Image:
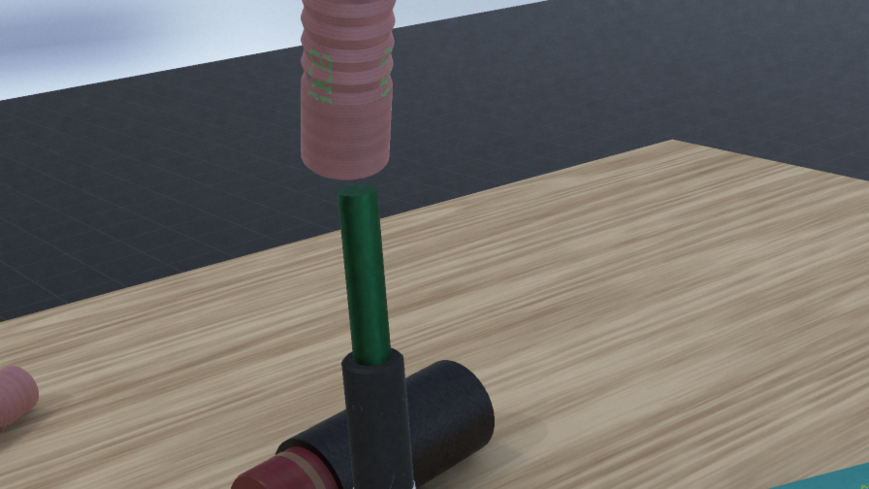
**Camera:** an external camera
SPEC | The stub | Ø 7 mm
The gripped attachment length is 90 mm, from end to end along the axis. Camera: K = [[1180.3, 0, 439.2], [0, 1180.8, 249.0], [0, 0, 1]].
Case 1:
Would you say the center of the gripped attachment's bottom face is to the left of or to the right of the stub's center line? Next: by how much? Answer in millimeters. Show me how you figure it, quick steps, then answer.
Bottom at [345, 156], stub at [357, 190]
Gap along the axis ≈ 6.1 mm
Pushed straight on, it lands at [348, 189]
Its miss has a component of 8.9 px to the left
Scale that way ≈ 5.77 px/mm
Offset = 8.9 / 5.77 = 1.5 mm
Answer: left, 1.5 mm
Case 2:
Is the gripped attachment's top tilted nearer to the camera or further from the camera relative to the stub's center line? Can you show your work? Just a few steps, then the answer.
If it were straight, the gripped attachment would be seen about 76° from end-on
It's seen about 57° from end-on
Its top leans 76 - 57 = 19° nearer to the camera, so its bottom points further from the camera
Answer: nearer
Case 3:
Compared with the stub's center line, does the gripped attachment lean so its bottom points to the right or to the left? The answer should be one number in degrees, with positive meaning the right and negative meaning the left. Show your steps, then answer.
Bottom at [345, 156]
20 mm back along its center line: [347, 52]
If it were straight, that would be at [334, 39]
The difference has a component of 11.8 px to the right
At about 6.1 px/mm, that's 11.8 / 6.1 = 1.9 mm
Its top leans asin(1.9 / 20) = 5° that way, so its bottom points to the left
Answer: -5
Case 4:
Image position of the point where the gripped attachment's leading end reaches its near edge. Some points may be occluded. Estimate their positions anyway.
[345, 181]
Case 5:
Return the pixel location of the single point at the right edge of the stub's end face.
[377, 188]
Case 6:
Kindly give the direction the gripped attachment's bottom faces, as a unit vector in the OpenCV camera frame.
[-0.07, 0.79, 0.61]
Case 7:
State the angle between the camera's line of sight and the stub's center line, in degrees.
74°
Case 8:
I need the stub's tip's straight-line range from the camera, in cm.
20.5 cm
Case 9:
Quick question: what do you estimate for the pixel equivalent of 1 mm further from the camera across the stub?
1.6
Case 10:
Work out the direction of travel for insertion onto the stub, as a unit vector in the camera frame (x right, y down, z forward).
[0.06, 0.94, 0.33]
